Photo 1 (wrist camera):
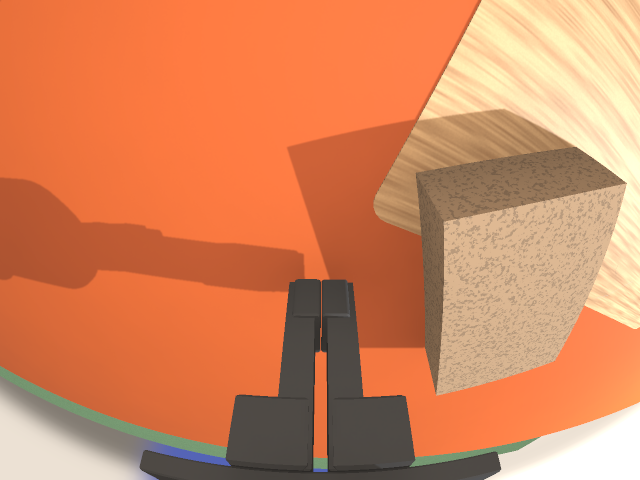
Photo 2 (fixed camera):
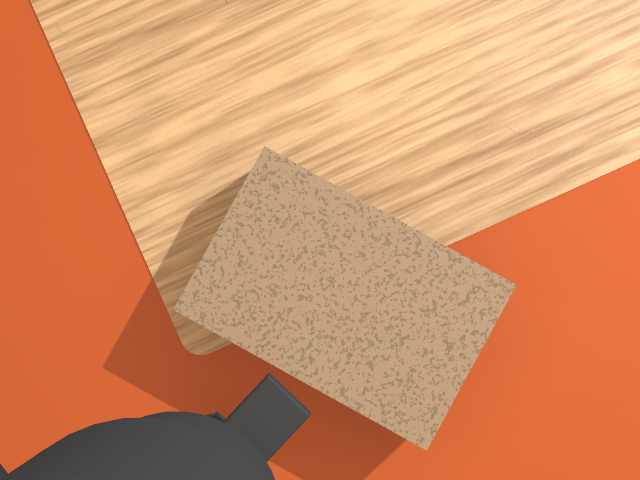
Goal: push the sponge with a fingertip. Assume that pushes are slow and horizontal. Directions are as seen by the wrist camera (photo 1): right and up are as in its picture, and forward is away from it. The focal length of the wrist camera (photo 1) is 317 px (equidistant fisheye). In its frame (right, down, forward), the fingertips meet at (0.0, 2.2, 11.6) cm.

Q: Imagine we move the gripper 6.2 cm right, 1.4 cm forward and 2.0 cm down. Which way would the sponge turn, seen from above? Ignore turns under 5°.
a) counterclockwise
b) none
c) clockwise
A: a

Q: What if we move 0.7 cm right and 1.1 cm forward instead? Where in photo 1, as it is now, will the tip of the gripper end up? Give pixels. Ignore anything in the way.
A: (338, 294)

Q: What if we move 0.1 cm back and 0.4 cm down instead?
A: (321, 310)
